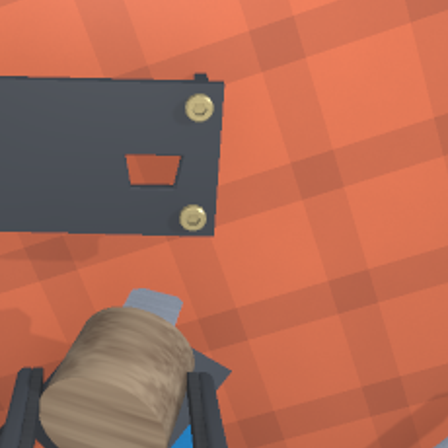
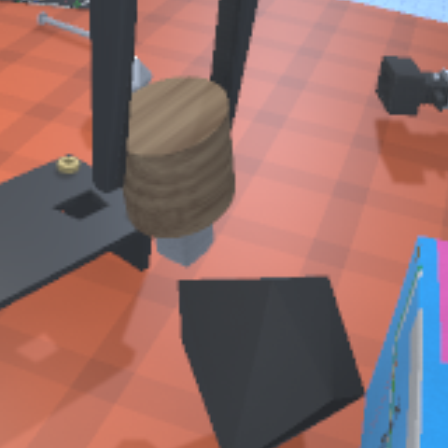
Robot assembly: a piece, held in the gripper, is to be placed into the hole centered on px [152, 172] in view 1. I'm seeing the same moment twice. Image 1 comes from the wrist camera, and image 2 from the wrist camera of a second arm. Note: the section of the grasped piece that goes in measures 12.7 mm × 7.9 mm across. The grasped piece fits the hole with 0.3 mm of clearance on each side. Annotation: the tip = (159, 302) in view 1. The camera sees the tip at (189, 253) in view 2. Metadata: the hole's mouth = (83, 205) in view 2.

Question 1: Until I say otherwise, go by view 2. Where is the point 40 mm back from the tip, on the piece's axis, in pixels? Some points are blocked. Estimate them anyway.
(171, 127)
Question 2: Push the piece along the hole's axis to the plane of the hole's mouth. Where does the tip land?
(188, 261)
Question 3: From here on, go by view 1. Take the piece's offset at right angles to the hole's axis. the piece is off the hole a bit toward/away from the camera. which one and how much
away, 34.1 mm
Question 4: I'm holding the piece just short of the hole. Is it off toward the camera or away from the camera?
It's off away from the camera.
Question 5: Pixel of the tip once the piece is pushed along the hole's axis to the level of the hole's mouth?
(159, 296)
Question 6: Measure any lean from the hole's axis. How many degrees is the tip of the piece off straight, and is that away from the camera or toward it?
2°, away from the camera
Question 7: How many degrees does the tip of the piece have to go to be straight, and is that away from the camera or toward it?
2°, toward the camera
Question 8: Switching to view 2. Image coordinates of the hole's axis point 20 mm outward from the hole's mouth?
(86, 138)
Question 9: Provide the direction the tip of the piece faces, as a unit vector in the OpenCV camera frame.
[0.18, 0.74, 0.64]
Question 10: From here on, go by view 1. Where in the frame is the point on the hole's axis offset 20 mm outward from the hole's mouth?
(156, 212)
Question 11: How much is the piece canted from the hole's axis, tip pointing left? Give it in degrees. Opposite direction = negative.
-17
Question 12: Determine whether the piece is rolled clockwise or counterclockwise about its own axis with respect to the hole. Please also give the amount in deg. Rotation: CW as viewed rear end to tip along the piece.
clockwise, 3°
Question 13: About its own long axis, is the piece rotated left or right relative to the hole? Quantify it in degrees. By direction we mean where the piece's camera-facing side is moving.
right, 3°
